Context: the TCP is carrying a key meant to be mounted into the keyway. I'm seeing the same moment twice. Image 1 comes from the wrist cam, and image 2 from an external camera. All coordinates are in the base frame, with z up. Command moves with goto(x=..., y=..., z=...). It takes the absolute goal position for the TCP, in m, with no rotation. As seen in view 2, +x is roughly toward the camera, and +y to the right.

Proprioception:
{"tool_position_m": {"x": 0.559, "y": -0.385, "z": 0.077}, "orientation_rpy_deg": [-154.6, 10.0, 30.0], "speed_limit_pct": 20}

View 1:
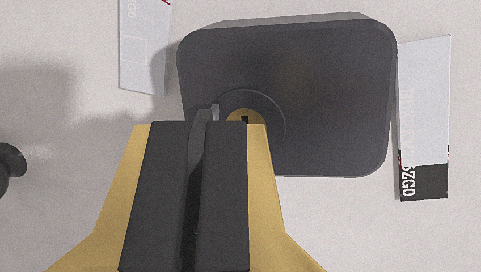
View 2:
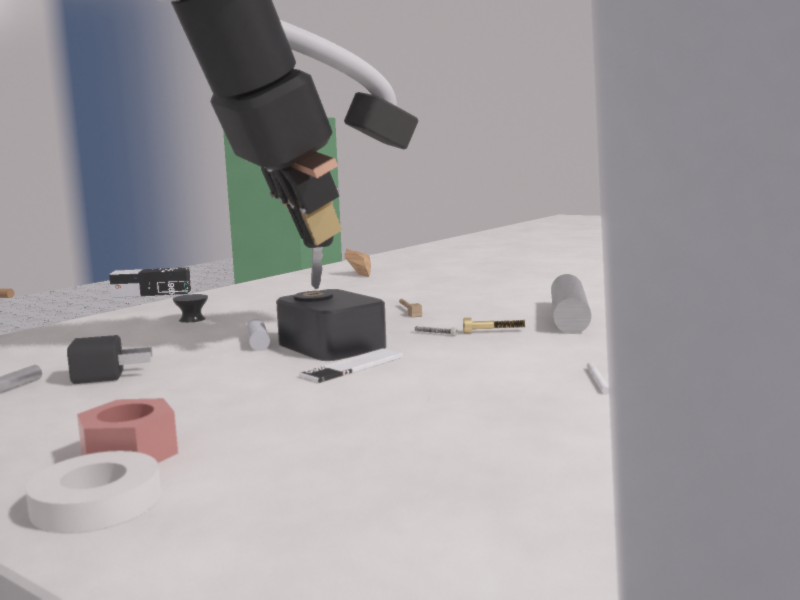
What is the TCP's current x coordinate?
0.559

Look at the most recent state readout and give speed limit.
20%
